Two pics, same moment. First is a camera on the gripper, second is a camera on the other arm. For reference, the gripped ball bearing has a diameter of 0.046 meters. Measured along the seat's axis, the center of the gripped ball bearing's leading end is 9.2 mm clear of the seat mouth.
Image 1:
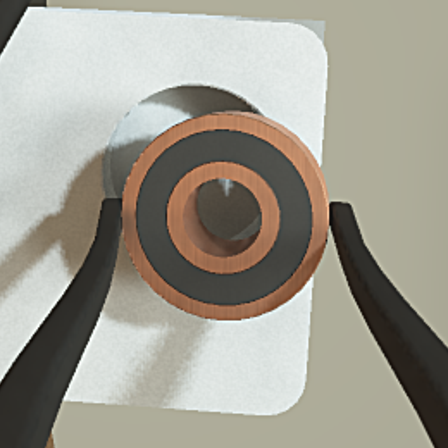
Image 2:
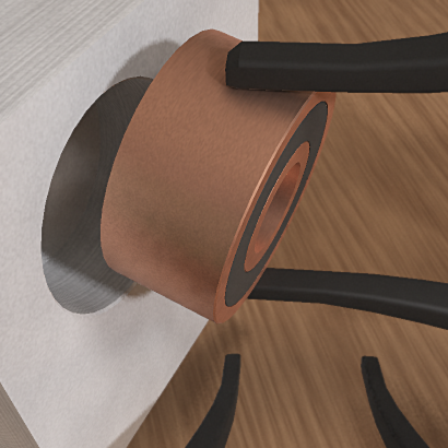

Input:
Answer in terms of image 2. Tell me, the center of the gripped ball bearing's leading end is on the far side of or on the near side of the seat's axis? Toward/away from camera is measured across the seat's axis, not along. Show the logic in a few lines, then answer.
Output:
Leading end at (172, 158), seat at (122, 203)
Gap along the axis ≈ 9.2 mm
Pushed straight in, it lands at (129, 144)
Its miss has a component of 9.5 px to the near side
Scale that way ≈ 2.65 px/mm
Offset = 9.5 / 2.65 = 3.6 mm
Answer: near side

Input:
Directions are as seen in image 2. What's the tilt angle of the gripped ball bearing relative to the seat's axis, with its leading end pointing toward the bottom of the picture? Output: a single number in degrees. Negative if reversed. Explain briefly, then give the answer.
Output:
Leading end at (172, 158)
20 mm back along its center line: (270, 205)
If it were straight, that would be at (273, 191)
The difference has a component of 13.8 px toward the bottom of the picture
At about 5.82 px/mm, that's 13.8 / 5.82 = 2.4 mm
Its tail end leans asin(2.4 / 20) = 7° that way, so its leading end points toward the top of the picture
Answer: -7

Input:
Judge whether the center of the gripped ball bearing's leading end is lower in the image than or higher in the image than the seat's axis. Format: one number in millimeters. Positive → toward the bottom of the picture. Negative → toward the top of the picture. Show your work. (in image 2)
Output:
Leading end at (172, 158), seat at (122, 203)
Gap along the axis ≈ 9.2 mm
Pushed straight in, it lands at (129, 144)
Its miss has a component of 57.8 px toward the top of the picture
Scale that way ≈ 5.33 px/mm
Offset = 57.8 / 5.33 = 10.8 mm
Answer: -10.8

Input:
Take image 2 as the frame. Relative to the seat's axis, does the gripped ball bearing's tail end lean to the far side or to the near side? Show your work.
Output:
If it were straight, the gripped ball bearing would be seen about 64° from end-on
It's seen about 70° from end-on
Its tail end leans 70 - 64 = 6° to the far side, so its leading end points to the near side
Answer: far side

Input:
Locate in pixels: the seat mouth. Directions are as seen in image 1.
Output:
(192, 175)

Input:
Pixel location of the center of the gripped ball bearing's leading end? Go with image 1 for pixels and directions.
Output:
(232, 204)

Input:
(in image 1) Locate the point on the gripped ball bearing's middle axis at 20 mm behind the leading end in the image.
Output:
(222, 217)

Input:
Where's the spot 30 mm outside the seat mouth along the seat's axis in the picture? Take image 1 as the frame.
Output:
(193, 192)

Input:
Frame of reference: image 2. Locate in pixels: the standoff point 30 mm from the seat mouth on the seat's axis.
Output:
(262, 253)

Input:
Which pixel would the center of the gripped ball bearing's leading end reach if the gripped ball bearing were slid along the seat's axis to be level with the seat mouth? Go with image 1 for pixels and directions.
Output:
(230, 199)

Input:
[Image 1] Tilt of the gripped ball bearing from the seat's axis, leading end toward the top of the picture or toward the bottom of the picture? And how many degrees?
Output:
down, 1°

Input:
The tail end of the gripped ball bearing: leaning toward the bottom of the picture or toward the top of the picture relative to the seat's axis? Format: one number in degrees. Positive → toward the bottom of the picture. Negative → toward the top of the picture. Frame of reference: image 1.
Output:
-1
